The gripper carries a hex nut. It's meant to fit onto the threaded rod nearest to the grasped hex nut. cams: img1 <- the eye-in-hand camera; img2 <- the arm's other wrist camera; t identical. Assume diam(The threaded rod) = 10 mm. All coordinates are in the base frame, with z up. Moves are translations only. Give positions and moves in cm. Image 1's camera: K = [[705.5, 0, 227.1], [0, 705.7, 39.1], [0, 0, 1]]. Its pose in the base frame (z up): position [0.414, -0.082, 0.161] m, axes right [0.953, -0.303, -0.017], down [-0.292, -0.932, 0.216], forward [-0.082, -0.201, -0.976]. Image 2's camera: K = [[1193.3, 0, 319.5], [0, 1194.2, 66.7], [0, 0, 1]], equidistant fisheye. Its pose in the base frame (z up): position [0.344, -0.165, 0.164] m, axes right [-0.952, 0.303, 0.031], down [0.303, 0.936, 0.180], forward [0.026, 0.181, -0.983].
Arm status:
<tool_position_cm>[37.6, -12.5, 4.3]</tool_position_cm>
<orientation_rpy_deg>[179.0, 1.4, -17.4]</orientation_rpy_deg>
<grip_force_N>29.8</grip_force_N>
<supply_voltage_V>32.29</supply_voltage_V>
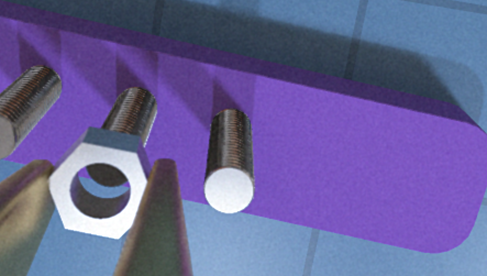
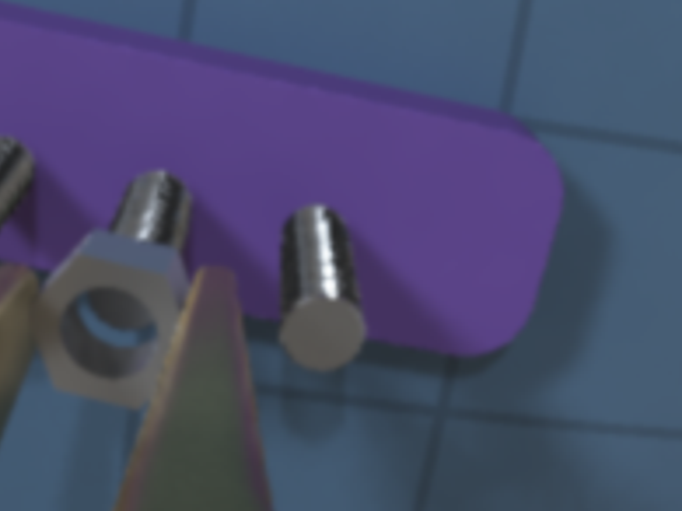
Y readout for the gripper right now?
-12.5

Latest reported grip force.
29.8 N
